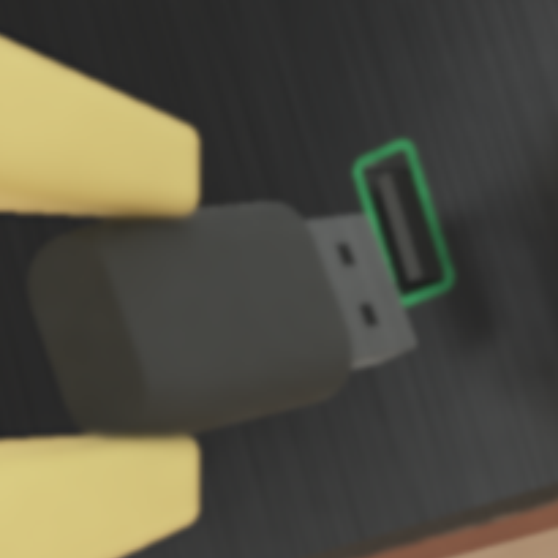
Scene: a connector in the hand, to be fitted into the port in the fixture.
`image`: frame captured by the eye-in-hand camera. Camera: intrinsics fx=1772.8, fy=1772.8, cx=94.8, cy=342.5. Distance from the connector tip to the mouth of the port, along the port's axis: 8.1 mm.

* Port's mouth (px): (403, 223)
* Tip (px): (372, 288)
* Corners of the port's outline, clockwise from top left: (360, 167), (405, 146), (447, 280), (400, 299)
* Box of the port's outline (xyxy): [360, 146, 447, 299]
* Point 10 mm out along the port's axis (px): (340, 222)
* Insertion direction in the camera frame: [0.65, -0.05, 0.75]
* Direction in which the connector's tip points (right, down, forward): [0.65, -0.11, 0.75]
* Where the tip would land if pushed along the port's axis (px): (422, 286)
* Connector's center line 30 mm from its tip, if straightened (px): (148, 298)
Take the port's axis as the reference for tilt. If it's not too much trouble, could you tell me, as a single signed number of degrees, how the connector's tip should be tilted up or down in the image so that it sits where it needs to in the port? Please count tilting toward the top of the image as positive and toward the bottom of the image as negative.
-4°
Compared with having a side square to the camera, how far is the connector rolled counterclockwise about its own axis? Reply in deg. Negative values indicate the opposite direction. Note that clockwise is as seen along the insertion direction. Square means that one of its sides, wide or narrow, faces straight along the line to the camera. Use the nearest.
13
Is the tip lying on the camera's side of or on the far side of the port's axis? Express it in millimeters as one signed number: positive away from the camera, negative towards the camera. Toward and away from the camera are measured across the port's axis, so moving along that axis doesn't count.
-1.9
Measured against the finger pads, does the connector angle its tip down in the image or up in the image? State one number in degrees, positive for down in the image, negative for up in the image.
-6
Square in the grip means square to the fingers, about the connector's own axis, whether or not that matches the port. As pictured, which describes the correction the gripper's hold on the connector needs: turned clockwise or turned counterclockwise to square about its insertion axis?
It needs to be turned clockwise.
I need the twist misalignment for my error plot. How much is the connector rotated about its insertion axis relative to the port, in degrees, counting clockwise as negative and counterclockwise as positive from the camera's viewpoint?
2°
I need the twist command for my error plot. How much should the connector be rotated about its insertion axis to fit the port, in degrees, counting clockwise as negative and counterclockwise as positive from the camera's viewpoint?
-2°
